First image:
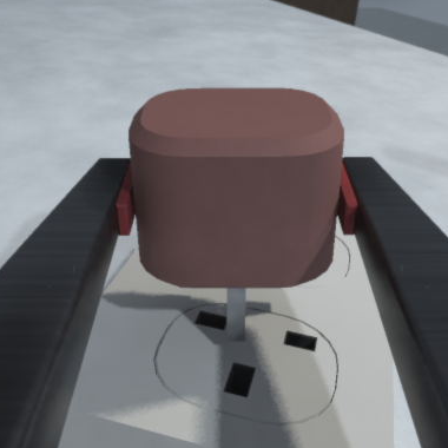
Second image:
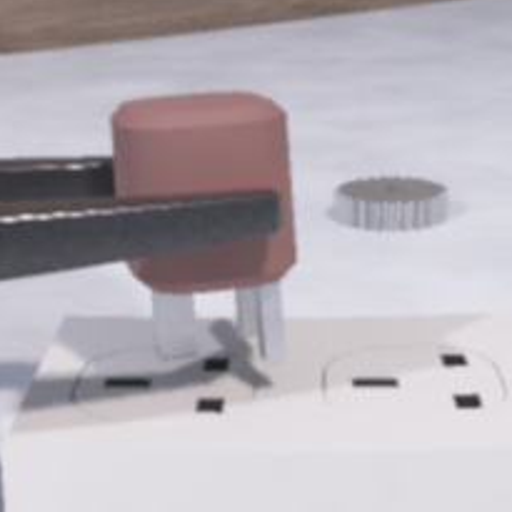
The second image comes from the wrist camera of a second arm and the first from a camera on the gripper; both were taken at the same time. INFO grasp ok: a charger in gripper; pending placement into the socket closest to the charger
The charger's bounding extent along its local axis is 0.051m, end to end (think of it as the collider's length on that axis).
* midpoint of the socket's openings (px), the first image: x=247, y=356
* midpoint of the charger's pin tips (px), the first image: x=235, y=308
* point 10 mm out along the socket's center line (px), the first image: x=251, y=321
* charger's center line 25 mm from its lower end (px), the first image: x=235, y=220
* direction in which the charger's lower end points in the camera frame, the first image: [0.01, 0.88, 0.47]
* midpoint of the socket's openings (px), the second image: x=165, y=383
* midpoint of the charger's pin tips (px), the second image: x=214, y=351
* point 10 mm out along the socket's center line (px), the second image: x=163, y=337
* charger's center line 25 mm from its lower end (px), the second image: x=204, y=231
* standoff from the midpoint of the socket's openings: 5 mm
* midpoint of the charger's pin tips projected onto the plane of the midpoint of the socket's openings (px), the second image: x=215, y=374
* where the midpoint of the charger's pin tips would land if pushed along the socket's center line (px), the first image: x=234, y=325
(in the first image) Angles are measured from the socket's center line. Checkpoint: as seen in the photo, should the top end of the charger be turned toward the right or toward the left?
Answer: right
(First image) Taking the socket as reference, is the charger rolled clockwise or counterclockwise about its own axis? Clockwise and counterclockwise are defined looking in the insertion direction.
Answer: counterclockwise
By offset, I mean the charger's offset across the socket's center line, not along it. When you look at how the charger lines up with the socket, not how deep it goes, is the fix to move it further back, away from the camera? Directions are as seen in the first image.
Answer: No
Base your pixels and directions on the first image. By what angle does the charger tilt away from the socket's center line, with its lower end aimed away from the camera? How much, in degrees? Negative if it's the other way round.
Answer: +3.1
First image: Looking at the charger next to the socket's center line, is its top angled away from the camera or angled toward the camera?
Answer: toward
